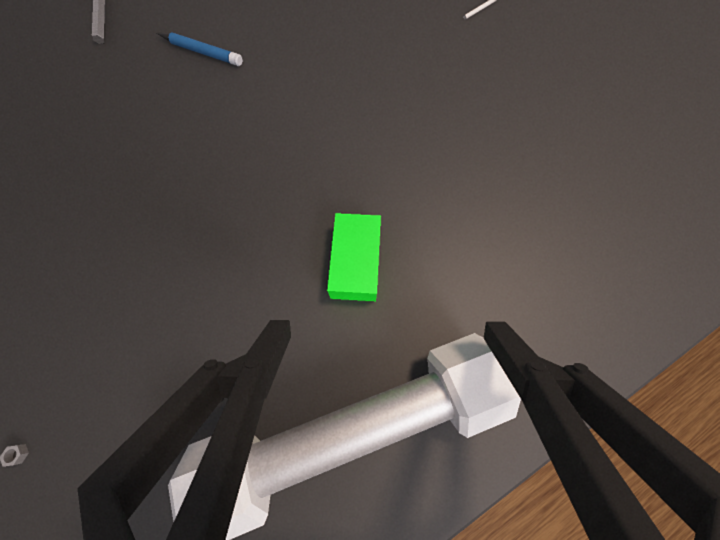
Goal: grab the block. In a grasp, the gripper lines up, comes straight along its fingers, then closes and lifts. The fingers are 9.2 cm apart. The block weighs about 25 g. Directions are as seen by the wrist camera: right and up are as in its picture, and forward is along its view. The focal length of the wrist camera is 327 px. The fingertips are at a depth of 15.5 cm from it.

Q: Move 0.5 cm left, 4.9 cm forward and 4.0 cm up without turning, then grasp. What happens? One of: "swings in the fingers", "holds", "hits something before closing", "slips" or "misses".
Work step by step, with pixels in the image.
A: Open fingertips: (299, 251) and (446, 251)
Their height above the table: 1.5 cm
Way in: clear.
The fingers overlap it by 0.8 cm from their tips.
Width at the pads: 2.8 cm
Once gripped, the pads press on it head-on.
Weight: about 25 g
Center of mass: (355, 257)
The pads can hold that.
Answer: holds

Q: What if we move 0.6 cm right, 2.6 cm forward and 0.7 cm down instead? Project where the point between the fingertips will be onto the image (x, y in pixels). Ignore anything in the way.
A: (394, 333)

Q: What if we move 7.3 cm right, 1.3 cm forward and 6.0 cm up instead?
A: (526, 209)

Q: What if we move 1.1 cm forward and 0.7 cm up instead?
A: (385, 312)

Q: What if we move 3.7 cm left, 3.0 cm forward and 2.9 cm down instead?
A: (317, 371)

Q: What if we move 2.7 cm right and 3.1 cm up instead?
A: (443, 264)

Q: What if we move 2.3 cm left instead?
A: (338, 329)

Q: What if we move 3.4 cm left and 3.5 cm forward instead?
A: (323, 318)

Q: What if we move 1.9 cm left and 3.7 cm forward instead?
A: (349, 318)
